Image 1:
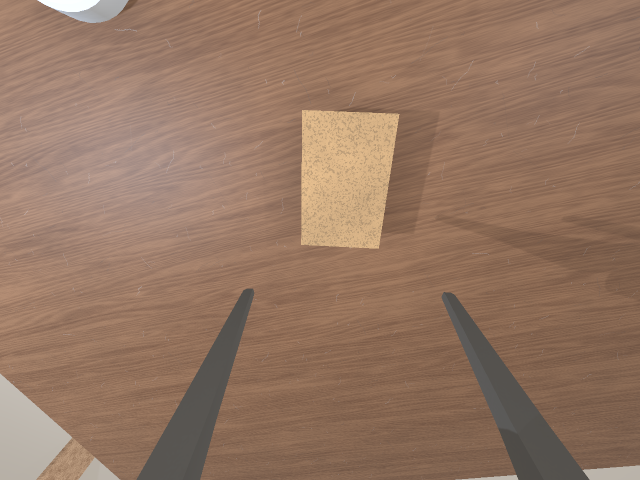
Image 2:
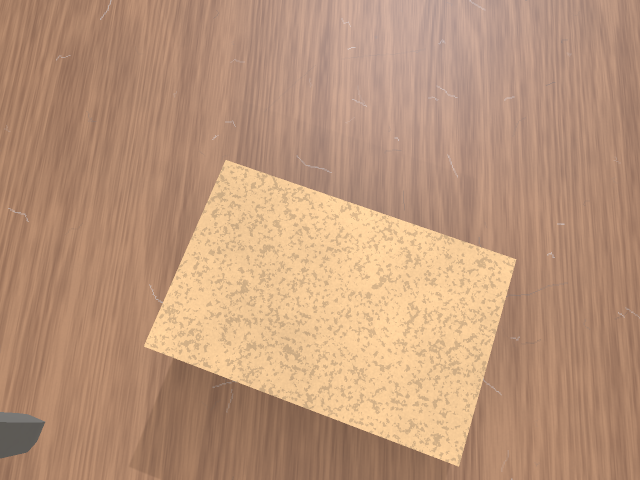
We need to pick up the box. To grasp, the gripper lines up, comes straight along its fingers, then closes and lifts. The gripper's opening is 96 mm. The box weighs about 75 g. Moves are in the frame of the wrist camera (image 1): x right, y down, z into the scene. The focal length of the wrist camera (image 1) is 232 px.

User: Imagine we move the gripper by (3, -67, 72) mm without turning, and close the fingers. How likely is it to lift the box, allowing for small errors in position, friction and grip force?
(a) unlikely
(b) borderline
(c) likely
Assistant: b
